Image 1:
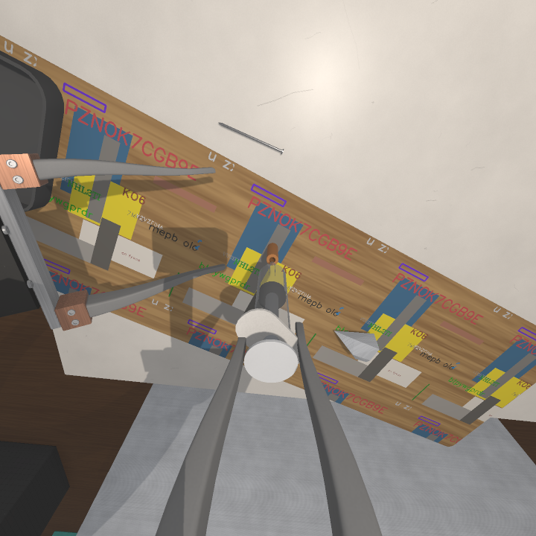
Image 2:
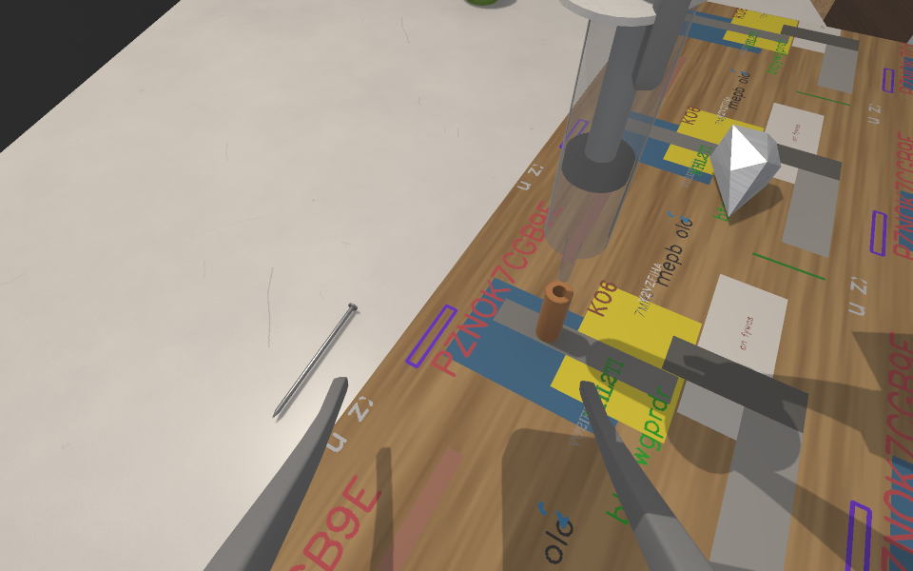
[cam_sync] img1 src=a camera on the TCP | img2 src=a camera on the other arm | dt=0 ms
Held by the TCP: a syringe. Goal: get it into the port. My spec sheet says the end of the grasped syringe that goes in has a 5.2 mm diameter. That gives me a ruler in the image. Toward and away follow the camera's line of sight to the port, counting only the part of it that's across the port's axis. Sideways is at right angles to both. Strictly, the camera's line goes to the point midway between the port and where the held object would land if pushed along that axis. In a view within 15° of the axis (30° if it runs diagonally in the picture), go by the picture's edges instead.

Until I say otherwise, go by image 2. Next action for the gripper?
It's lined up and straight, so push it straight in.
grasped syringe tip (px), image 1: [272, 263]
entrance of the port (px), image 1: [272, 260]
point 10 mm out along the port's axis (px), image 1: [272, 264]
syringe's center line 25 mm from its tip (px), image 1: [272, 276]
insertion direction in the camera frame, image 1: [0.02, -0.42, 0.91]
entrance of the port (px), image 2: [559, 291]
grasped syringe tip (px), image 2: [563, 278]
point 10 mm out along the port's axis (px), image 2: [564, 275]
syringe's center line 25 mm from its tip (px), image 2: [577, 231]
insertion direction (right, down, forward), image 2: [0.01, 0.60, 0.80]
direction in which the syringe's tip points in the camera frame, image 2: [0.01, 0.60, 0.80]
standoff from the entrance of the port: 8.3 mm
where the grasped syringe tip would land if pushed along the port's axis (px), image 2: [559, 291]
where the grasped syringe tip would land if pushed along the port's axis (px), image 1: [272, 260]
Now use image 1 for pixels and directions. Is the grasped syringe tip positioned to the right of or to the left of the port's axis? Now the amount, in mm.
0.1 mm right
